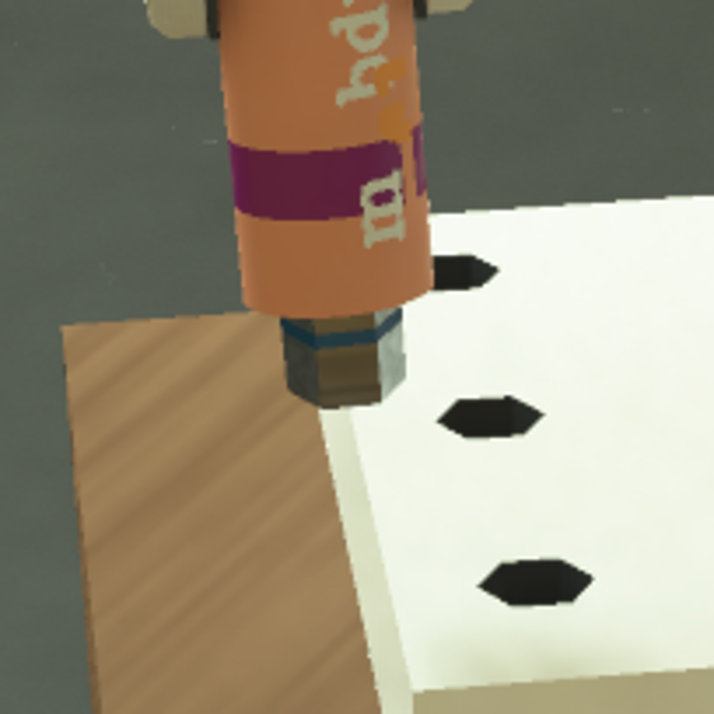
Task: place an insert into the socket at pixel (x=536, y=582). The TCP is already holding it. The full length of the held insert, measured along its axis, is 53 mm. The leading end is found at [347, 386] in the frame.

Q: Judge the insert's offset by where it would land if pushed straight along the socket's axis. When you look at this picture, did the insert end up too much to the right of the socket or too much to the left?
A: left
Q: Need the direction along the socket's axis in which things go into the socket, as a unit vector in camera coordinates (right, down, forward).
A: [0.02, 0.87, 0.50]
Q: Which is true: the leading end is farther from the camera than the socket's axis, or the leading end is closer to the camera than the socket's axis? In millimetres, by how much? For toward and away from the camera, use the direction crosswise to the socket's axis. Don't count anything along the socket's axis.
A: closer, 4.2 mm
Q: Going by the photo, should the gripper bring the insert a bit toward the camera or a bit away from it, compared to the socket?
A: A bit away from the camera, 4.2 mm.
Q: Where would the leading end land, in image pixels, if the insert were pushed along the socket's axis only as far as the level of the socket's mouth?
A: [358, 612]
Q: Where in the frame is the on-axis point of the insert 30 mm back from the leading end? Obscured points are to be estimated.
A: [316, 29]
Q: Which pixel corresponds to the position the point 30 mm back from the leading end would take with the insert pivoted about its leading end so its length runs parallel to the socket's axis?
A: [329, 28]
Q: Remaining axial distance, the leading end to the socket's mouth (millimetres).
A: 20.1 mm
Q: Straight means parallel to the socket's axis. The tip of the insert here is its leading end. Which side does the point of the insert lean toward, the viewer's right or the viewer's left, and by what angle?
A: The viewer's right, 2°
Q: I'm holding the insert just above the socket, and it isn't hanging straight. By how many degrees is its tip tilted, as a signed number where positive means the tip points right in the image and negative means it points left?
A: 2°
